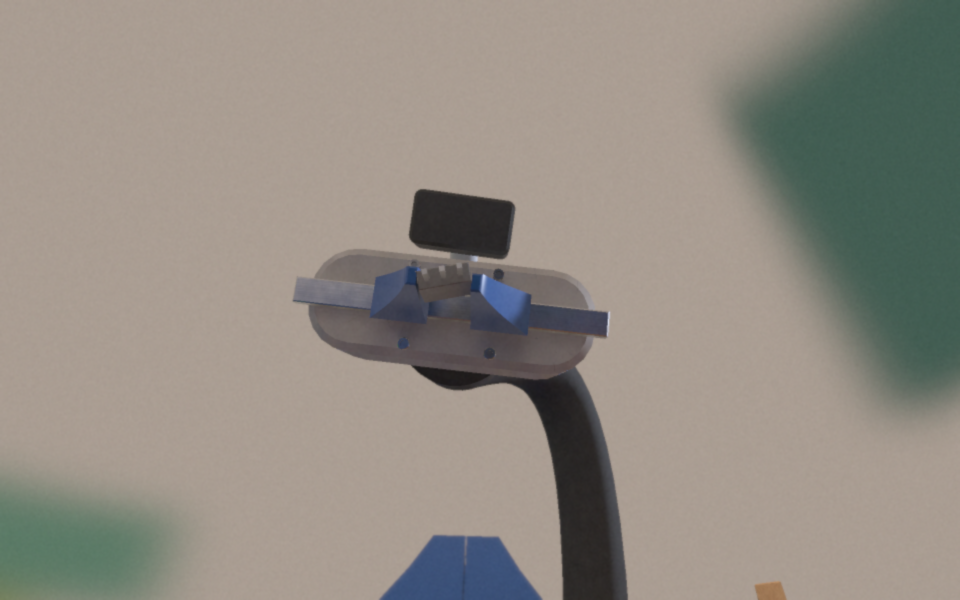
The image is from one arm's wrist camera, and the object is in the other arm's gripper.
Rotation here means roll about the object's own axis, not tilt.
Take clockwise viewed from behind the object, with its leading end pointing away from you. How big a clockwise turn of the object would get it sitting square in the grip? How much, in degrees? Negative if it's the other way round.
-17

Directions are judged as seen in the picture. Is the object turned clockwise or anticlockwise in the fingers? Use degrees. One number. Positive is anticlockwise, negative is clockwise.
17

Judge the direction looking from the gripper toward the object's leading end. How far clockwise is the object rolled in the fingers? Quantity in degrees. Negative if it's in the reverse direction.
17
